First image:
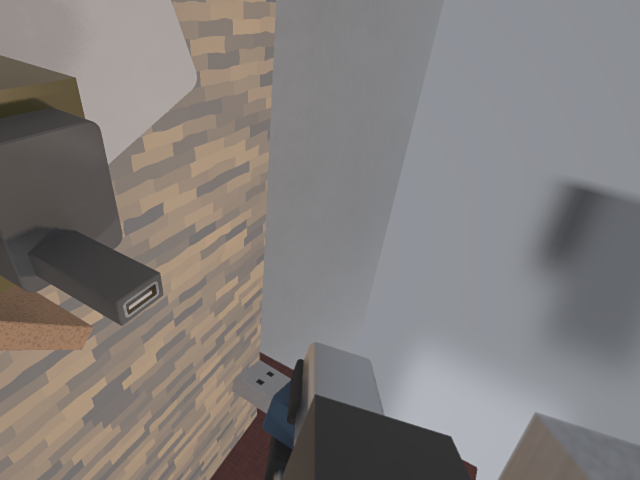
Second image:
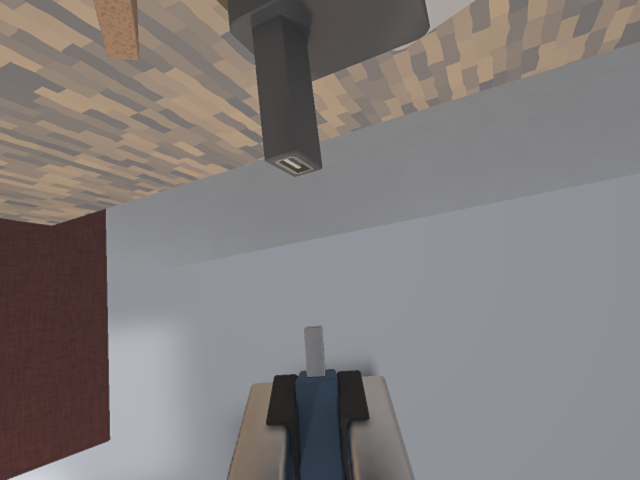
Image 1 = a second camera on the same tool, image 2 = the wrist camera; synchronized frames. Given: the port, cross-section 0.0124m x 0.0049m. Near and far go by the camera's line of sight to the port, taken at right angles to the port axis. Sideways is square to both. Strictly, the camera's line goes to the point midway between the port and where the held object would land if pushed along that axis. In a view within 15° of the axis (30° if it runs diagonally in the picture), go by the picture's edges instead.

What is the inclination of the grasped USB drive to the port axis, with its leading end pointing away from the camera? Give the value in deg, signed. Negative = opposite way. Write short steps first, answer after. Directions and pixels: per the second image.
If it were straight, the grasped USB drive would be seen about 92° from end-on
It's seen about 91° from end-on
Its tail end leans 92 - 91 = 1° closer to the camera, so its leading end points farther from the camera
So: 1
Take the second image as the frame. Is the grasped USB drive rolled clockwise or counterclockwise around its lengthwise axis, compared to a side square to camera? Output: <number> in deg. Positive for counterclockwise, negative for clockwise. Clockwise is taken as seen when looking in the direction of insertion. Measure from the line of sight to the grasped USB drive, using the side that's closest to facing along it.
2
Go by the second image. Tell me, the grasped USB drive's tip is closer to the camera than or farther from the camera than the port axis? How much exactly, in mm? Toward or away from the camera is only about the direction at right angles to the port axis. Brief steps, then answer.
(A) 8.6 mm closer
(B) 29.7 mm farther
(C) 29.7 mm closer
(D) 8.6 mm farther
The second image: leading end at (313, 326), port at (295, 165)
The first image: leading end at (245, 374), port at (142, 298)
Let g be the gap along the axis, d the offset away from the second image's camera, and s the offset to the right in the second image
s ≈ 0.1 mm
In the second image it looks 41.8 mm out along the axis: 0.93 g + 0.37 d = 41.8
In the first image it looks 4.3 mm across the axis (down is positive): -0.51 d - 0.86 s = 4.3
Solving: g = 48.4 mm, d = -8.6 mm
So: A
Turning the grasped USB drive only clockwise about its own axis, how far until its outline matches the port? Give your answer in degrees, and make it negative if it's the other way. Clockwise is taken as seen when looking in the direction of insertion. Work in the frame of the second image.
-24
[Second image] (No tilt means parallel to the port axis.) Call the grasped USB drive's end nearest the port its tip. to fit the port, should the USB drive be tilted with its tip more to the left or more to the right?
left
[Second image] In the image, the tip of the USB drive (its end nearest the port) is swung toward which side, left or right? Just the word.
right
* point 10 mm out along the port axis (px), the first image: (164, 310)
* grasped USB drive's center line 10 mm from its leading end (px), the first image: (276, 393)
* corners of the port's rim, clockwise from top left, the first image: (125, 304), (155, 283), (157, 293), (128, 315)
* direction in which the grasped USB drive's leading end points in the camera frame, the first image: [-0.85, -0.39, 0.35]
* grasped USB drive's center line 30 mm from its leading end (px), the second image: (321, 449)
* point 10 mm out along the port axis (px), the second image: (298, 196)
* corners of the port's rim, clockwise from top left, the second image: (277, 161), (292, 157), (311, 169), (297, 172)
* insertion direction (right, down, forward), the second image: [-0.11, -0.98, 0.18]
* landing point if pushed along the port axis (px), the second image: (294, 154)
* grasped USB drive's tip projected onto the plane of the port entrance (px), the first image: (120, 303)
